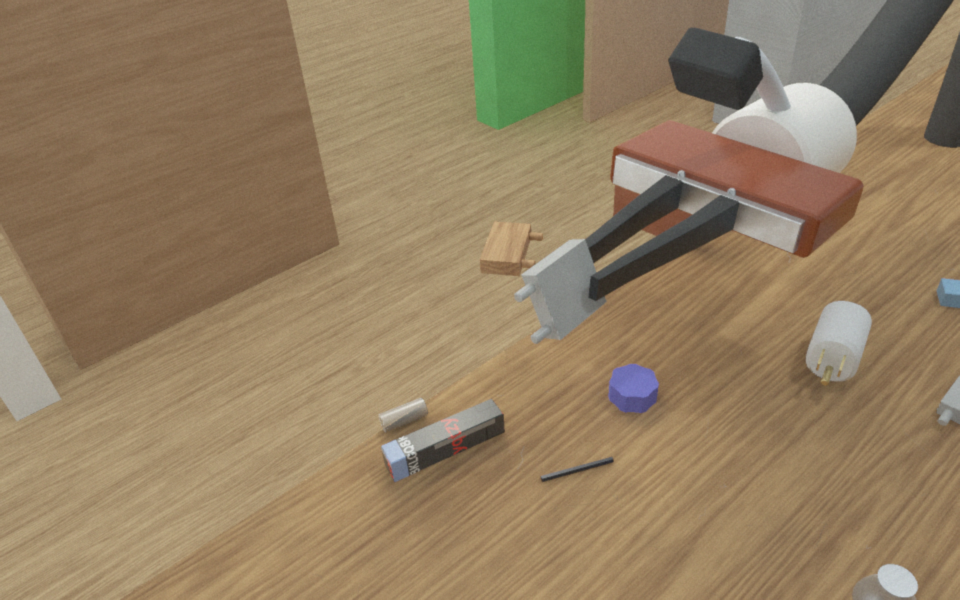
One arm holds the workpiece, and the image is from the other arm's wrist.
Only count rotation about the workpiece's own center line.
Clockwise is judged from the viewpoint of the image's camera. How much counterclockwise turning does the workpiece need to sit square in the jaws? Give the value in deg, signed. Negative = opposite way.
-25
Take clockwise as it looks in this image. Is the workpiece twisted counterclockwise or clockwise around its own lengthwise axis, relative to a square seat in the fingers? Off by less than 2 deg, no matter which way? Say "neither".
Counterclockwise
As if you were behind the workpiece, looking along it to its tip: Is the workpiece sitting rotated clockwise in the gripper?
Yes
